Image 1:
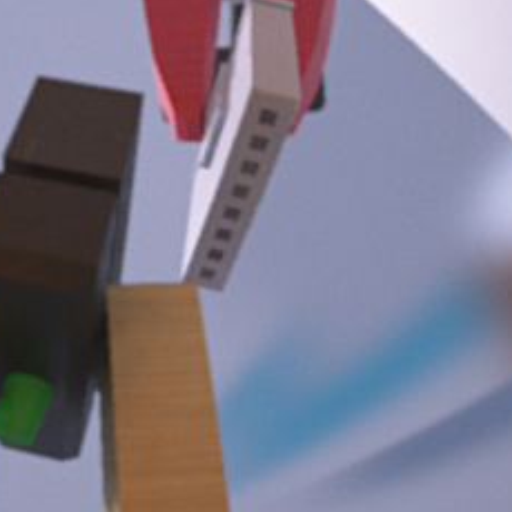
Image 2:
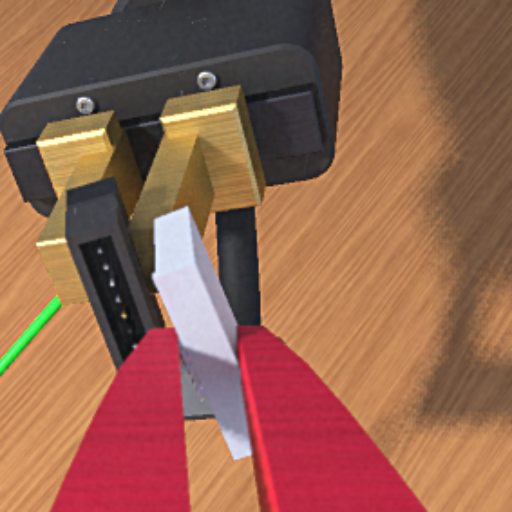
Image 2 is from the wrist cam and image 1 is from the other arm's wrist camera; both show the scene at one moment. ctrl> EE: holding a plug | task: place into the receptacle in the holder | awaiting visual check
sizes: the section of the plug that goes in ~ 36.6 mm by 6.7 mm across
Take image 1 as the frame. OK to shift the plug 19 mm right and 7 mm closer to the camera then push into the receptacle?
No. That move goes the wrong way. Swing the plug's rear end 7° closer to the camera, pivoting on its leading end. Roll it 6° clockwise, as seen from its rear end. Shift the plug 19 mm left and 7 mm closer to the camera. Then push it straight in.

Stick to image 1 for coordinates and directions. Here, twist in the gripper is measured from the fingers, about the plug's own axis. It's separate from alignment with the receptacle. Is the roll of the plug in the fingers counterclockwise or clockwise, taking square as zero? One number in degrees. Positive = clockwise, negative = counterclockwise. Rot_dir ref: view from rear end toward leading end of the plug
-21
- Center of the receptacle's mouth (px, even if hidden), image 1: (83, 215)
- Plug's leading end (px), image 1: (236, 202)
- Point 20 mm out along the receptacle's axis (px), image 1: (115, 109)
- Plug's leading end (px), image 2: (206, 294)
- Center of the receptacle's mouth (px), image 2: (121, 312)
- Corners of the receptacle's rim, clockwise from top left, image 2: (78, 244), (110, 235), (160, 373), (130, 381)
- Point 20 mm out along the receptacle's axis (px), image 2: (125, 368)
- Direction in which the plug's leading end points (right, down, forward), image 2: [0.02, -0.44, 0.90]
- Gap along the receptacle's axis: 13 mm
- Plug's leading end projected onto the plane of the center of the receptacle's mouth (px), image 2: (198, 259)
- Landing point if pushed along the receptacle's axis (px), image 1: (227, 279)

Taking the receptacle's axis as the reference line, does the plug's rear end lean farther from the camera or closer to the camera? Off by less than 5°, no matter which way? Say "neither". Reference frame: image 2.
Closer

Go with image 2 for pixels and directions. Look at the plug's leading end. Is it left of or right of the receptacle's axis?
Right

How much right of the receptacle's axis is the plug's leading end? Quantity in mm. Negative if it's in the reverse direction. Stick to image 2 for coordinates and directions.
18

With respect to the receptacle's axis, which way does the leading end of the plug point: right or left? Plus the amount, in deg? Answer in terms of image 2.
Right, 2°
